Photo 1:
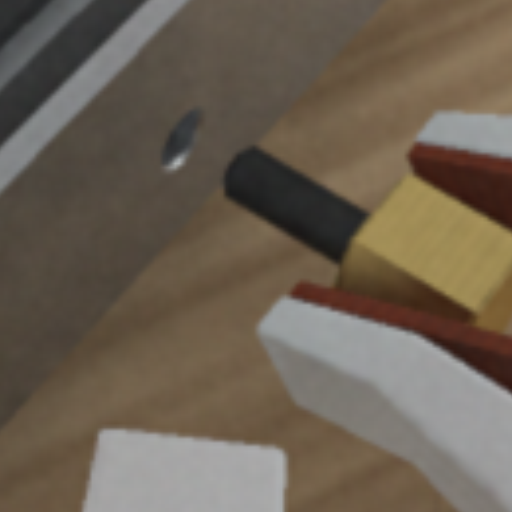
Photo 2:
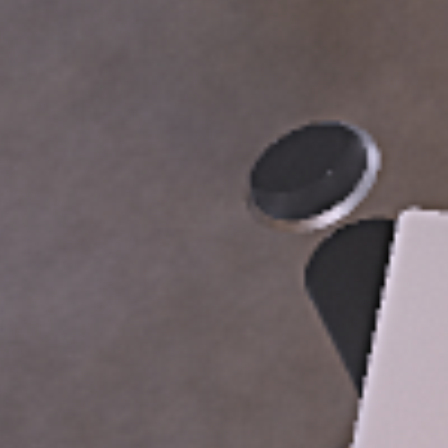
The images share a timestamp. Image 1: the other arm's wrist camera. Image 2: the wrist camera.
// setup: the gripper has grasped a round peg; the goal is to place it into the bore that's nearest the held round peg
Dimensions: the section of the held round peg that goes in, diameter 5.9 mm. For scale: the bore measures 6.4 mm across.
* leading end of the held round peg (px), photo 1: (235, 168)
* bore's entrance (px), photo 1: (183, 139)
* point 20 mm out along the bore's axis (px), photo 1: (350, 240)
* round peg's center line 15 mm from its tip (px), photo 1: (363, 245)
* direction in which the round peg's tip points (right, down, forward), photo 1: [-0.80, -0.50, 0.34]
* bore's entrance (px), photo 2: (312, 177)
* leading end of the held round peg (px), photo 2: (354, 253)
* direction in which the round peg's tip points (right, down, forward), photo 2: [-0.41, -0.54, 0.74]
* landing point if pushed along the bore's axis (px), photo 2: (311, 174)
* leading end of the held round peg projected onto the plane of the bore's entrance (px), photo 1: (184, 137)

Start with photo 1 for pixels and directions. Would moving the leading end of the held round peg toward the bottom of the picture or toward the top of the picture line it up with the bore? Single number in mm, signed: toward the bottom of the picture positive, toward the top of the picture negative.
0.2
